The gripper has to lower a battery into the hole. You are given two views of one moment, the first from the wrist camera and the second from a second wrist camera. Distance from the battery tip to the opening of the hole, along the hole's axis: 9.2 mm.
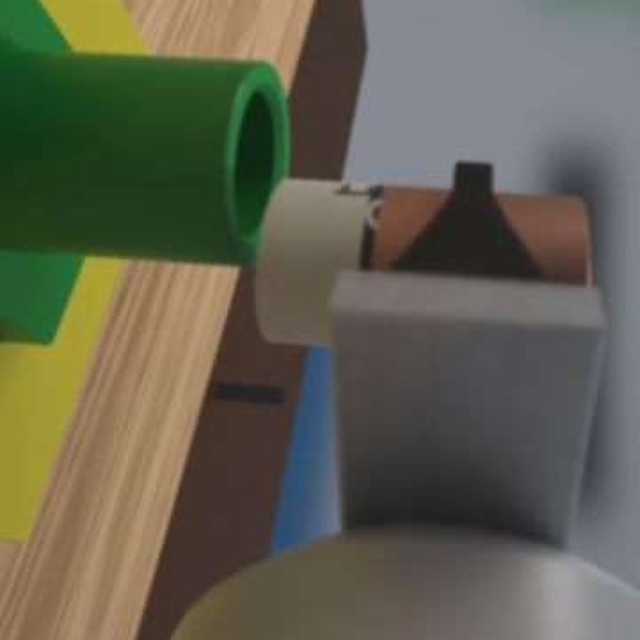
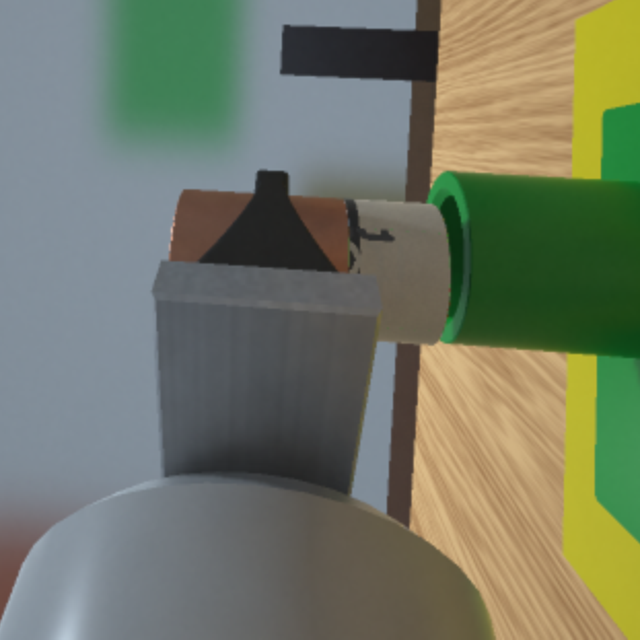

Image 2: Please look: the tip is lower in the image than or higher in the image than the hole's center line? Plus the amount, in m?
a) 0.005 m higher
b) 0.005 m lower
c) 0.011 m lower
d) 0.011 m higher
b

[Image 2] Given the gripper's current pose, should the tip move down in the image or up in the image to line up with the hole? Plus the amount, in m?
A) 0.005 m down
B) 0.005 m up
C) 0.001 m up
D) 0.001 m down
B

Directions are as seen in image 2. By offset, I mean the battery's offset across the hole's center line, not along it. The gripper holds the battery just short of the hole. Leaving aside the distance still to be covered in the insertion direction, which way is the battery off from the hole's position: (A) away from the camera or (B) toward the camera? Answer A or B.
B

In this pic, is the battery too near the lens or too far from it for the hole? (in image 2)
Too near

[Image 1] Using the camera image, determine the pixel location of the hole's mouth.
[262, 163]

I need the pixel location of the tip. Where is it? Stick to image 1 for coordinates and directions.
[279, 258]

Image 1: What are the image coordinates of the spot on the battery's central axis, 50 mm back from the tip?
[522, 275]

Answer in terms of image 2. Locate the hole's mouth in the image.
[442, 254]

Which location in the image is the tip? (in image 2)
[431, 273]

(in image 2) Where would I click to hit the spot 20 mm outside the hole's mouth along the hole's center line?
[369, 250]

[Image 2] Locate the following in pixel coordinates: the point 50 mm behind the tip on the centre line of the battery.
[223, 258]

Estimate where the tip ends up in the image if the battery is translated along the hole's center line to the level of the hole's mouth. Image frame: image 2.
[470, 275]

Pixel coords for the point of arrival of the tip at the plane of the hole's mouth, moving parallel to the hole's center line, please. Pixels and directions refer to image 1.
[235, 255]

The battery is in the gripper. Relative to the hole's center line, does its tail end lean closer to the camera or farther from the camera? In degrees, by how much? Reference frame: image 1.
0°

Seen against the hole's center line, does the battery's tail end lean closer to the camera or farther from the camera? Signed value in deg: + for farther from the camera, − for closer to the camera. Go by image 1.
0

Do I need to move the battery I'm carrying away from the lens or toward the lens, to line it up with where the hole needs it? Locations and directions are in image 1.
I need to move it away from the lens.

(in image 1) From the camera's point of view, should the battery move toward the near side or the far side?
Toward the far side.
